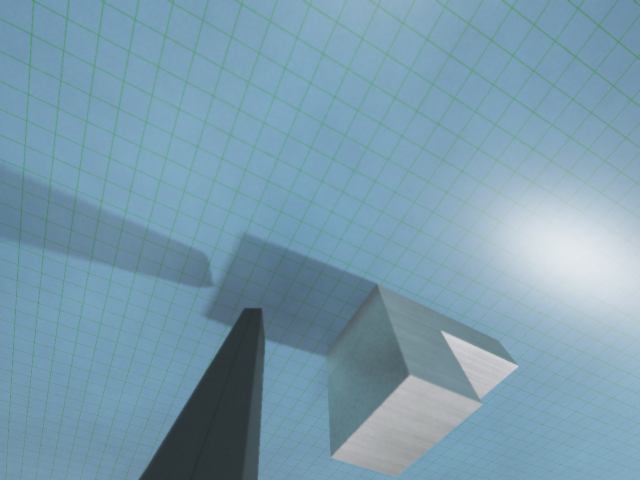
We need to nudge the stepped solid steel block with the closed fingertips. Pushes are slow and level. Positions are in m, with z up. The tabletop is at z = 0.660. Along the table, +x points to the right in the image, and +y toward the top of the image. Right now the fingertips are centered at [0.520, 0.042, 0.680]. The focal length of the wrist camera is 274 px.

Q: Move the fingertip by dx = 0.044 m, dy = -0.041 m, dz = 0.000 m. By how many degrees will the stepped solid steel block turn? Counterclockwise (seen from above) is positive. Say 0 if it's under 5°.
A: 31

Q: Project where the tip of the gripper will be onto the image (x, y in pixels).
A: [366, 394]

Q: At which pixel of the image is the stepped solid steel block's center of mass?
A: [406, 370]

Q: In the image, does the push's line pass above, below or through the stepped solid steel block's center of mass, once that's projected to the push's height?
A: Below it

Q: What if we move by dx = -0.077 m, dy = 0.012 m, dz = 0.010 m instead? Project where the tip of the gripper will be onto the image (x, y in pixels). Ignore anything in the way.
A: [6, 316]

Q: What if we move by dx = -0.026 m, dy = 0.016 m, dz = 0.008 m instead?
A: [164, 301]
